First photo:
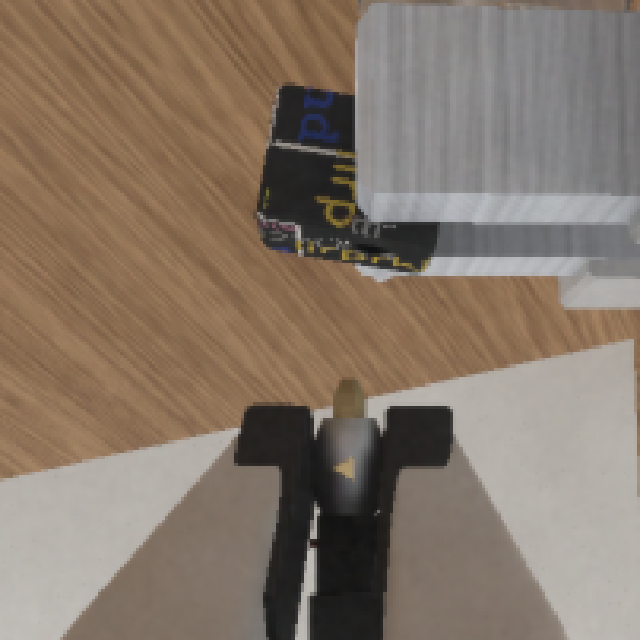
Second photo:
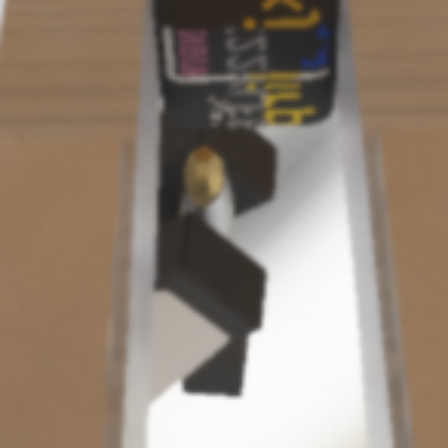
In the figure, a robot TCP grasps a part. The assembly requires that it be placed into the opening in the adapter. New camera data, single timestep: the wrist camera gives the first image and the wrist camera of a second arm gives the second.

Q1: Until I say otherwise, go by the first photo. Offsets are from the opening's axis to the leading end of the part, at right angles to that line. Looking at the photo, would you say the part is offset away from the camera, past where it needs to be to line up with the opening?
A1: No

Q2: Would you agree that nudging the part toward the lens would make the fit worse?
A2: Yes

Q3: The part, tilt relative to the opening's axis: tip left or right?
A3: Left
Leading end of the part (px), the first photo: [349, 380]
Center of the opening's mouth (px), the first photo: [370, 250]
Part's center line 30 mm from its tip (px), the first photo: [347, 630]
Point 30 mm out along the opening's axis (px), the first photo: [332, 483]
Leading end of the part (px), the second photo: [203, 155]
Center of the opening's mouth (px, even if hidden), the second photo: [236, 62]
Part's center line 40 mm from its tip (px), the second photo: [216, 365]
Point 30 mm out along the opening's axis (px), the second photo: [241, 212]
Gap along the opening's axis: 17.4 mm
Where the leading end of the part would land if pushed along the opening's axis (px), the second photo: [197, 63]
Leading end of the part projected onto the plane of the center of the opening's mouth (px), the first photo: [371, 242]
